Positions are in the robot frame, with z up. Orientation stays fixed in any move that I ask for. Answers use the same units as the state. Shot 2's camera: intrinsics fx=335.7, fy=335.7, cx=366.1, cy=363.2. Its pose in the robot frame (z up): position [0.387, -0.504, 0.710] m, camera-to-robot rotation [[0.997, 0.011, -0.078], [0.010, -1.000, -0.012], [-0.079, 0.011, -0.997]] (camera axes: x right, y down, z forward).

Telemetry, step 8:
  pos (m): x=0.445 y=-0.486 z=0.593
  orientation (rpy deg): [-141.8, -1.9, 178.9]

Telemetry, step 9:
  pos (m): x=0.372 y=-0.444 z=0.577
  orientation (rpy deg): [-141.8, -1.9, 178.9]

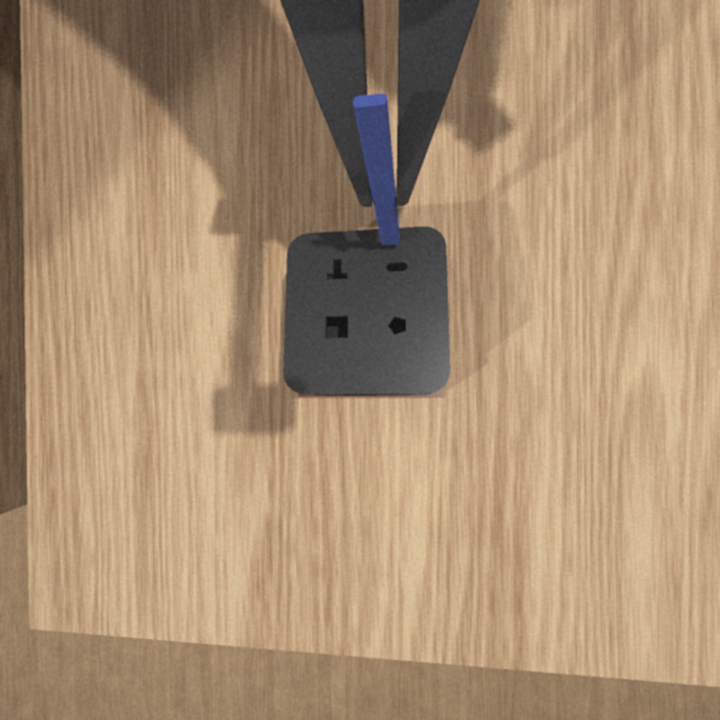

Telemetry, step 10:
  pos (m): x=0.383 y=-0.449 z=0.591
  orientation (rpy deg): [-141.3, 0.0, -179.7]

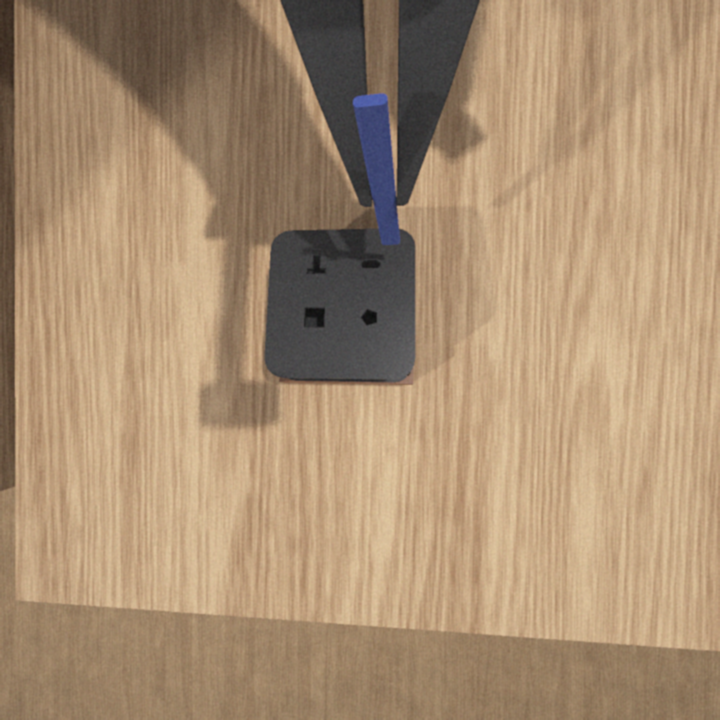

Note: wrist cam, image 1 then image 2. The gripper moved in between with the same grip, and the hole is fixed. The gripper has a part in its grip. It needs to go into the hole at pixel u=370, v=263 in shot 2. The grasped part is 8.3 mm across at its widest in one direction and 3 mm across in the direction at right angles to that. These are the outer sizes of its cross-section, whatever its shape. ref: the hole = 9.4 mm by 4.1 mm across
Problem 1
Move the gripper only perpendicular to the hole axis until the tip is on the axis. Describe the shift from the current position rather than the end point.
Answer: x=-0.010 y=-0.002 z=0.000

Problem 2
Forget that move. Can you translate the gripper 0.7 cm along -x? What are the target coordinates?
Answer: x=0.376 y=-0.449 z=0.591

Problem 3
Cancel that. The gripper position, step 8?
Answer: x=0.445 y=-0.486 z=0.593

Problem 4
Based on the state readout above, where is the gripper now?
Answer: x=0.383 y=-0.449 z=0.591
